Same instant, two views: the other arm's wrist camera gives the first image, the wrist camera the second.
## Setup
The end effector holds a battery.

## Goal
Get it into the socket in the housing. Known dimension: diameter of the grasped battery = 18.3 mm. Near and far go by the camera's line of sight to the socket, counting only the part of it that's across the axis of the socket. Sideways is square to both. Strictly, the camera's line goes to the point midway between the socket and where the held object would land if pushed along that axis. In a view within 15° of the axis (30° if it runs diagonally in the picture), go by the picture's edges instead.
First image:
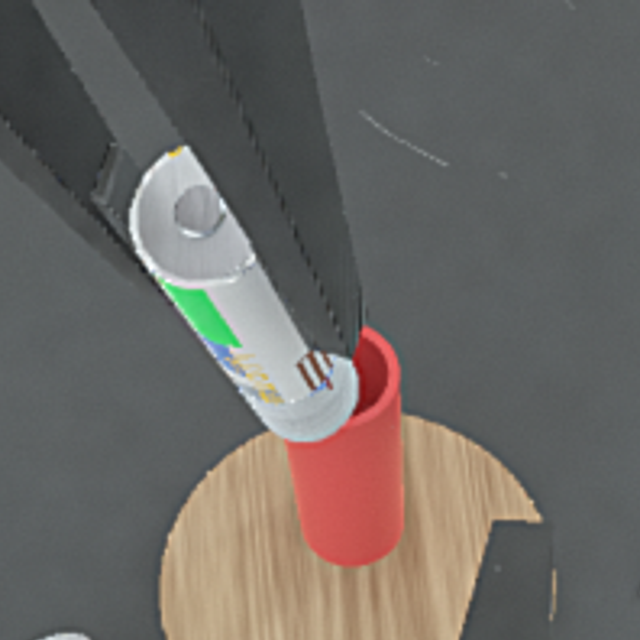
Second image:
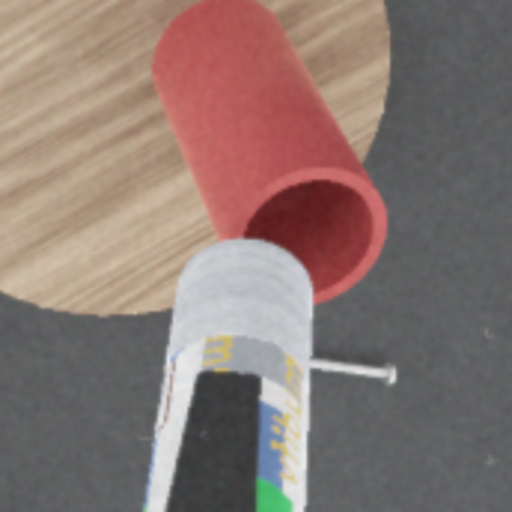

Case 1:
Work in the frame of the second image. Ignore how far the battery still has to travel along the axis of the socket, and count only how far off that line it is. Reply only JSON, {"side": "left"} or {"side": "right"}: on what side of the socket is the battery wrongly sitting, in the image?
{"side": "left"}

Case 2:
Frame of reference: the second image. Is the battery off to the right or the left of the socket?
It's off to the left.

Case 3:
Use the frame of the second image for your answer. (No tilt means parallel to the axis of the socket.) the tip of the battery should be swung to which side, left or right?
left
